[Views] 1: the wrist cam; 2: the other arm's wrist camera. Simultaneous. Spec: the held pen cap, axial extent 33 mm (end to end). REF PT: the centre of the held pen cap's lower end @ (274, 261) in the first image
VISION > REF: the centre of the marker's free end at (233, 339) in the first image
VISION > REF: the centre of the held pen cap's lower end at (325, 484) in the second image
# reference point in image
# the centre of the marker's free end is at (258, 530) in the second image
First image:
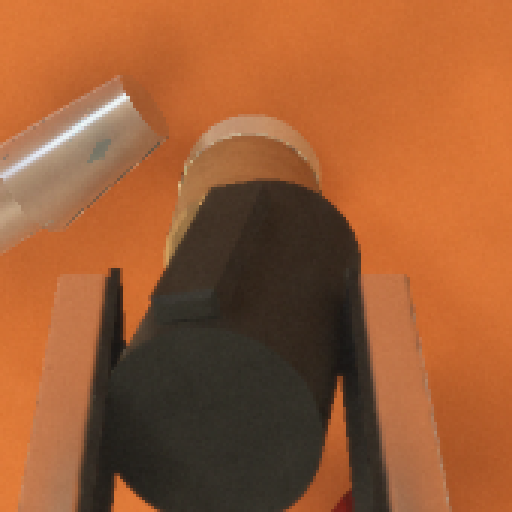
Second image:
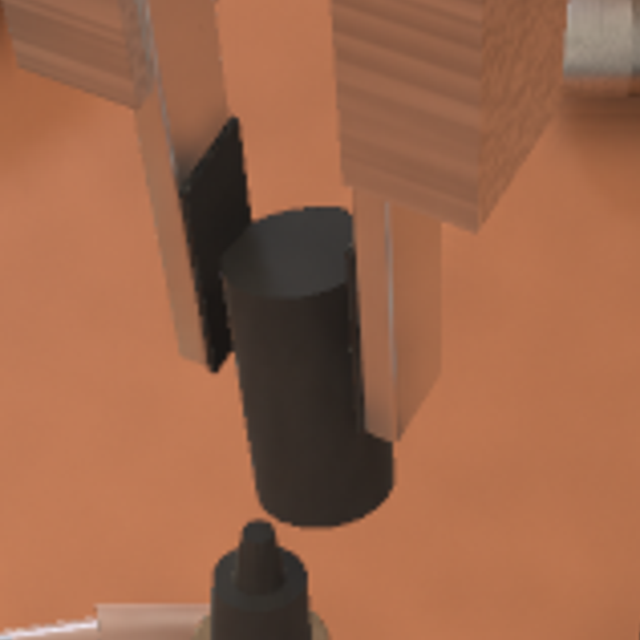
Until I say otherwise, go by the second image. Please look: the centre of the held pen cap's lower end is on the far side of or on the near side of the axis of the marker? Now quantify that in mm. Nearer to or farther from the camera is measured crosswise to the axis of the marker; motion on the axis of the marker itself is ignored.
6.2 mm to the far side
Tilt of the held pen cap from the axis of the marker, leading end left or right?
right
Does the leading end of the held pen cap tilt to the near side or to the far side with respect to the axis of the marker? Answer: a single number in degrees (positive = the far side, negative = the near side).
-3
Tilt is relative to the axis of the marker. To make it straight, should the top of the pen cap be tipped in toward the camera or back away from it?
It should be tipped 3 degrees in toward the camera.
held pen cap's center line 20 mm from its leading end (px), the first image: (239, 353)
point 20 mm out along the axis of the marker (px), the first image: (221, 441)
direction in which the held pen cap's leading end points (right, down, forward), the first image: [0.18, -0.32, 0.93]
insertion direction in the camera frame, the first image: [0.05, -0.32, 0.94]
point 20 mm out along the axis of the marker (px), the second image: (255, 403)
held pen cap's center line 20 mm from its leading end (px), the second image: (309, 349)
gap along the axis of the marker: 1.7 mm
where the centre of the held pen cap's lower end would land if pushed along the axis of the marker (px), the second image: (325, 494)
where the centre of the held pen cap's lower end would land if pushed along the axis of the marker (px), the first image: (274, 254)
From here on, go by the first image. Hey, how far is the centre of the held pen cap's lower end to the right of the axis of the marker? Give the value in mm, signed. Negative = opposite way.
3.4
